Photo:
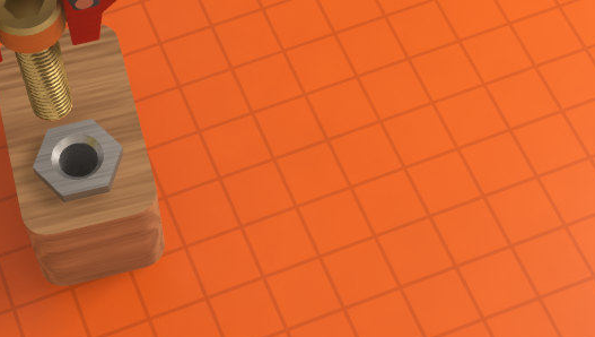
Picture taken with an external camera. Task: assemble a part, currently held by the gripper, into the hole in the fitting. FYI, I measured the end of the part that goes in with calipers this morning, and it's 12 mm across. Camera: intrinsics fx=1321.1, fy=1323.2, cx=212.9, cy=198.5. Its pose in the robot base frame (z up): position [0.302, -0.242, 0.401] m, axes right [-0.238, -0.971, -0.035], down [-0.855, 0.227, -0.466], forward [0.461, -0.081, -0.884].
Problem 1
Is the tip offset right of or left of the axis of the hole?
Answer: left

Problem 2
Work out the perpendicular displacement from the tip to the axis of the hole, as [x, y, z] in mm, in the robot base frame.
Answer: [4.6, -3.2, 0.0]

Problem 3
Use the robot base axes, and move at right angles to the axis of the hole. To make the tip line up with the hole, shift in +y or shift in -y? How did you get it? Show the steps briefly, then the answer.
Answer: Move right ≈ 3.3 mm, along [0.03, -1.00, 0.00]
Move away from the camera ≈ 4.5 mm, along [1.00, 0.03, 0.00]
y: 3.3 × -1.0 + 4.5 × 0.03 = -3.2 mm
Answer: -y

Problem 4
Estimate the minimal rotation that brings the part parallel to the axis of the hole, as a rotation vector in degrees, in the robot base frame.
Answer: [0, 1, 0]

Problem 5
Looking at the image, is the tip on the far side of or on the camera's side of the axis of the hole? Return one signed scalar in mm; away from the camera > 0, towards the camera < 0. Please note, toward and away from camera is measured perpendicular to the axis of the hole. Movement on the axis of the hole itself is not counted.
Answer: -4.5

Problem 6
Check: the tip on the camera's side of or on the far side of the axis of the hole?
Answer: camera's side

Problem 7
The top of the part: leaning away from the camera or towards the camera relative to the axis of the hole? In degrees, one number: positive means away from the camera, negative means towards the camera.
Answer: -1

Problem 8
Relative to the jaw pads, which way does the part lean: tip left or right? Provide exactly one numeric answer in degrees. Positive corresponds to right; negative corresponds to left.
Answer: 0
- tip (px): (52, 104)
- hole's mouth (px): (77, 156)
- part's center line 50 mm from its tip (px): (24, 2)
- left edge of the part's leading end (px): (32, 109)
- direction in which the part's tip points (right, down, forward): [0.03, 0.45, 0.89]
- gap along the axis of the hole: 39.1 mm
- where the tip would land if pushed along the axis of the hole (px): (70, 171)
